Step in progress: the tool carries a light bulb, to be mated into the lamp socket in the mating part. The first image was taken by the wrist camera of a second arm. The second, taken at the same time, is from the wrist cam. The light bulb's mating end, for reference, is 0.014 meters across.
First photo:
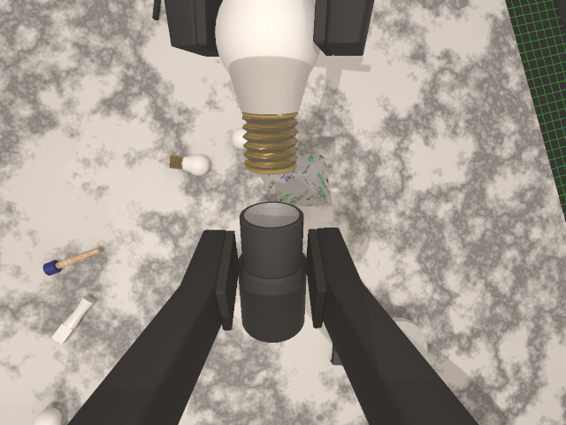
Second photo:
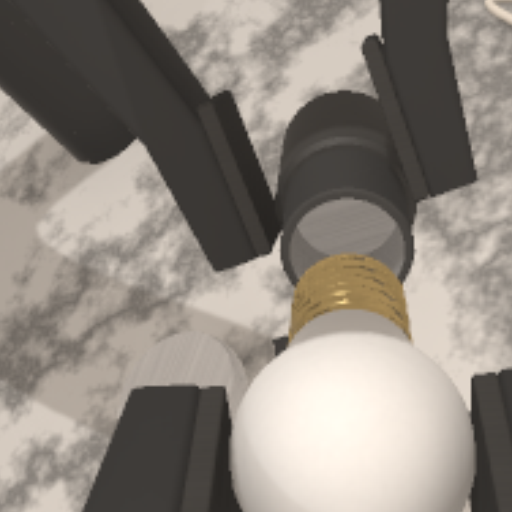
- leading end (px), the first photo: [271, 166]
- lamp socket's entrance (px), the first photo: [271, 213]
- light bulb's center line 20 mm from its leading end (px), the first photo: [269, 82]
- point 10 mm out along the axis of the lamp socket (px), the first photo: [271, 180]
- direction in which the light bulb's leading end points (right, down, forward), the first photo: [0.00, 0.90, 0.44]
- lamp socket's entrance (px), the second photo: [347, 252]
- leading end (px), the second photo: [348, 302]
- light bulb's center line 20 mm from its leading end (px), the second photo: [351, 398]
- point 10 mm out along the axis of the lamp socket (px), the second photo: [348, 288]
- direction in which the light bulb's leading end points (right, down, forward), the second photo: [-0.03, -0.50, 0.86]
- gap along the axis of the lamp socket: 14 mm
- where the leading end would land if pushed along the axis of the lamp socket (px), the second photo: [347, 252]
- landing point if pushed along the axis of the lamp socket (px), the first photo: [271, 213]
